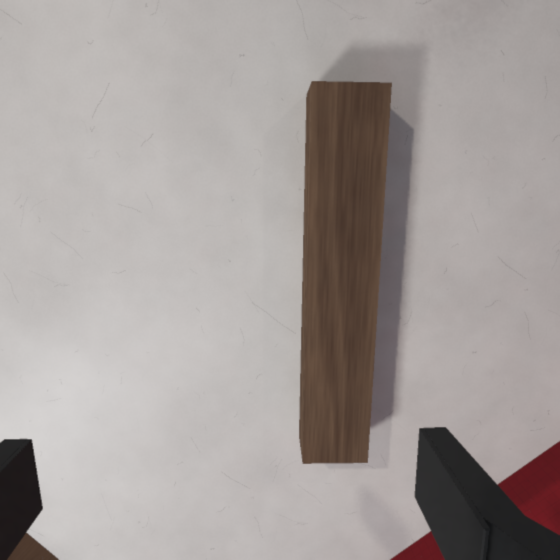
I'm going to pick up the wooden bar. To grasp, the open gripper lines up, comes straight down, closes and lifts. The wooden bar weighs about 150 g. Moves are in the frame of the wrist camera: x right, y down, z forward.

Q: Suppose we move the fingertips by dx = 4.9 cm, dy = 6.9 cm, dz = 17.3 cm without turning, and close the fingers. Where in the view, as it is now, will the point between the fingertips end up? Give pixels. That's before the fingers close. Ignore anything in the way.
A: (335, 450)

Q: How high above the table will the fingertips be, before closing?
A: 1.0 cm

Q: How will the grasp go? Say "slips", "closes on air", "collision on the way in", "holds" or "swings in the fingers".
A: holds
